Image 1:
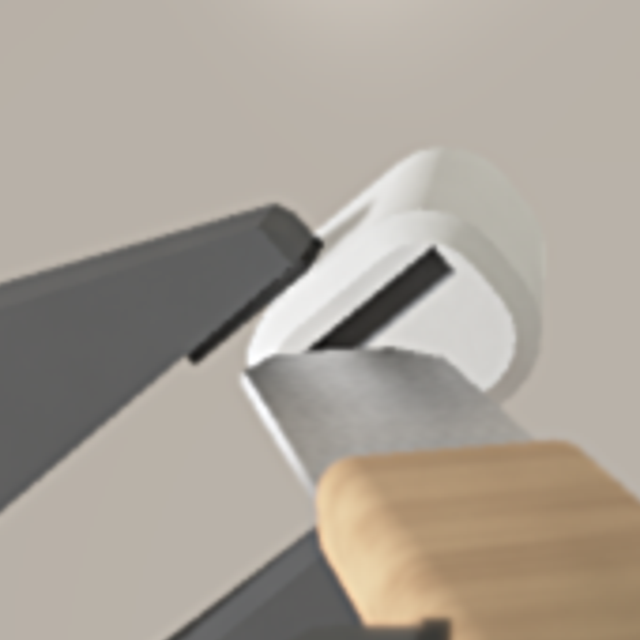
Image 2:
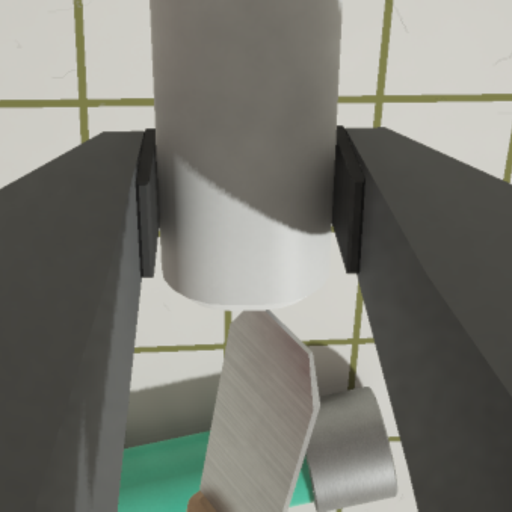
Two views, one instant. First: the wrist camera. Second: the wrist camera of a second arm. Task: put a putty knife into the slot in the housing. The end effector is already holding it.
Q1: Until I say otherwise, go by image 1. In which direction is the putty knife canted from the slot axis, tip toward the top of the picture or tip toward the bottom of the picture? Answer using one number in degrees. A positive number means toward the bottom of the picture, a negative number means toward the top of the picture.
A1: 3
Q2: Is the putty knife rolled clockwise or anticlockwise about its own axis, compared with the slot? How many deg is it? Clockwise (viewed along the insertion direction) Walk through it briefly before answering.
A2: Across its tip, its midline runs from x=269, y=358 to x=391, y=350
Matched to the slot, that would run from x=285, y=395 to x=376, y=313
So it's rolled about 38° clockwise
Final answer: Clockwise, 38°
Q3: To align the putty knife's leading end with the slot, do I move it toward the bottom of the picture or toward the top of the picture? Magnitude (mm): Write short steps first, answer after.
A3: Tip at x=331, y=354, slot at x=365, y=324
Gap along the axis ≈ 9.5 mm
Pushed straight in, it lands at x=341, y=329
Its miss has a component of 4.7 px toward the bottom of the picture
Scale that way ≈ 10.37 px/mm
Offset = 4.7 / 10.37 = 0.5 mm
Final answer: Up, 0.5 mm
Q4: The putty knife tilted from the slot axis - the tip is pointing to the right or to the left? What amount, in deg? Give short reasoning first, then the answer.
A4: Tip at x=331, y=354
50 mm back along its center line: x=443, y=487
If it were straight, that would be at x=256, y=533
The difference has a component of 187.3 px to the right
At about 14.34 px/mm, that's 187.3 / 14.34 = 13.1 mm
Its rear end leans asin(13.1 / 50) = 15° that way, so its tip points to the left
Final answer: Left, 15°
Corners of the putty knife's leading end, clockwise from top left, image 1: x=269, y=354, x=391, y=346, x=391, y=353, x=269, y=362
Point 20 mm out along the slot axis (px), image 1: x=344, y=379
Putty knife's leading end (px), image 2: x=282, y=325
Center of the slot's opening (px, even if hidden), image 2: x=274, y=256
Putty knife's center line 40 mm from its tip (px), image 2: x=243, y=486
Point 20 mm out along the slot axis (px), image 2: x=272, y=378
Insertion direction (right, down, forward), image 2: [-0.01, -0.91, -0.41]
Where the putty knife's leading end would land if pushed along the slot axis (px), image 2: x=284, y=265
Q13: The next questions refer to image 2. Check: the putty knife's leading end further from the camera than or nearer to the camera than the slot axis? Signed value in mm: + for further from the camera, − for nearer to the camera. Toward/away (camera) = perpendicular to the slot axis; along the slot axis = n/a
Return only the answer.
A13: -2.0
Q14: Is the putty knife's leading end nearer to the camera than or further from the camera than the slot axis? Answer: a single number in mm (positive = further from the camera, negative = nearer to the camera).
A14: -2.0
